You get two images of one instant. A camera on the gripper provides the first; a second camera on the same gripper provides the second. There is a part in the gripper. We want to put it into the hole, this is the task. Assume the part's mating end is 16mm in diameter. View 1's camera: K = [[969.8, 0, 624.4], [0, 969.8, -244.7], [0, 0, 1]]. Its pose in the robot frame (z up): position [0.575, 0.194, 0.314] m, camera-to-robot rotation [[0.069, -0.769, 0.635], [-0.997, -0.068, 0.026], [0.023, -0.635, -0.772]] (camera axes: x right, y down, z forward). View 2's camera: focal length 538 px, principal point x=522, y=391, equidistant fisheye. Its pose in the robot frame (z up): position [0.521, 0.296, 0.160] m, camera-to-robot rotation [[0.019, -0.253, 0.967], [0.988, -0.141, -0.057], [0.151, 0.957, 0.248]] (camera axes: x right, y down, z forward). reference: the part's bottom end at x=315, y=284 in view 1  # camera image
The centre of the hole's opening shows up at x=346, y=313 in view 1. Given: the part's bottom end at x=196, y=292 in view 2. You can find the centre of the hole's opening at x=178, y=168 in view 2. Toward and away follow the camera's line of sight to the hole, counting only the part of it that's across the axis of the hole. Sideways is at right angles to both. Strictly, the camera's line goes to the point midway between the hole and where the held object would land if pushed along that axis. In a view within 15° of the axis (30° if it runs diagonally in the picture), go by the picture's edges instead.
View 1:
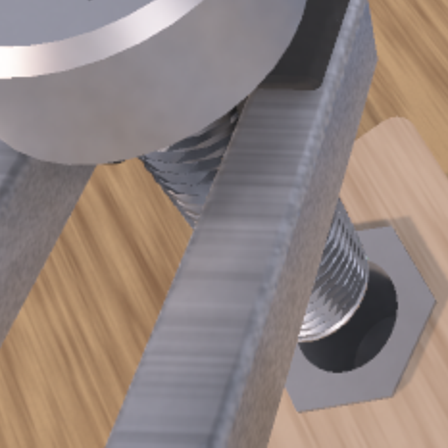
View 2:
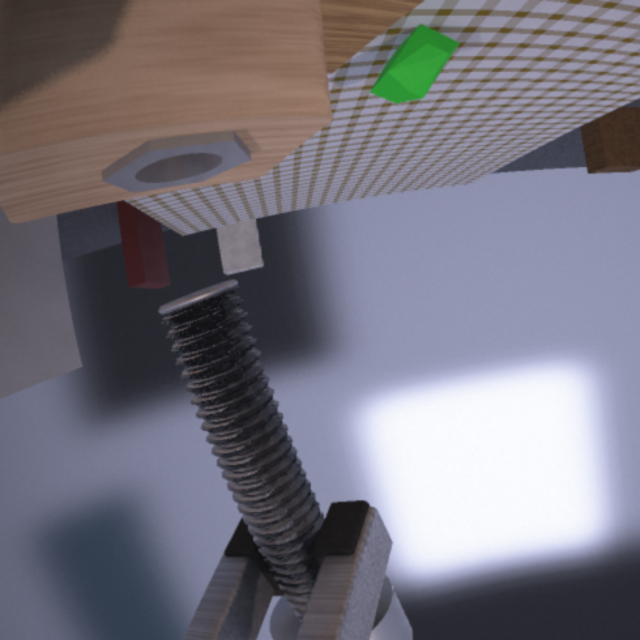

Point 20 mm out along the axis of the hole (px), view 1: x=320, y=288
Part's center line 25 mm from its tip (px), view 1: x=271, y=212
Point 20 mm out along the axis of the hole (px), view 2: x=194, y=276
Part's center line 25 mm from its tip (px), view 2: x=241, y=420
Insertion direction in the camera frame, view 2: [-0.15, -0.96, -0.25]
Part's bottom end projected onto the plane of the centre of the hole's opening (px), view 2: x=178, y=168
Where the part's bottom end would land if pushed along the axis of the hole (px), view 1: x=346, y=313
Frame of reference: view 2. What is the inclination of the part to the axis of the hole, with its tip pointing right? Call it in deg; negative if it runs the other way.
-6.5
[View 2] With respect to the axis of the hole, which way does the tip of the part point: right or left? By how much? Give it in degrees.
6.5° left
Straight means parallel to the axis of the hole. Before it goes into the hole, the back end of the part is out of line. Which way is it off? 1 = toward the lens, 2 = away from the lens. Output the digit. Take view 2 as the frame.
2
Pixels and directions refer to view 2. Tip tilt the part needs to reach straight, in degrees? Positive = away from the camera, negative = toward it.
+5.0°
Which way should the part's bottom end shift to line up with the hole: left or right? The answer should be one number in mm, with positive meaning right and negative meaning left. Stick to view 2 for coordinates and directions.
0
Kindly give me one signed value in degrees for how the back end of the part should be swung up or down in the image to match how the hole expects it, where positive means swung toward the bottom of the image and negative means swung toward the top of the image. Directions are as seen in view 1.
+8.0°
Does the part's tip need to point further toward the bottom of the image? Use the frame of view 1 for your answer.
No
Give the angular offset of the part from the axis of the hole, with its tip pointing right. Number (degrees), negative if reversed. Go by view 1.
1.9
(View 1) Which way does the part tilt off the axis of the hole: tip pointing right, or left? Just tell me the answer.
Right
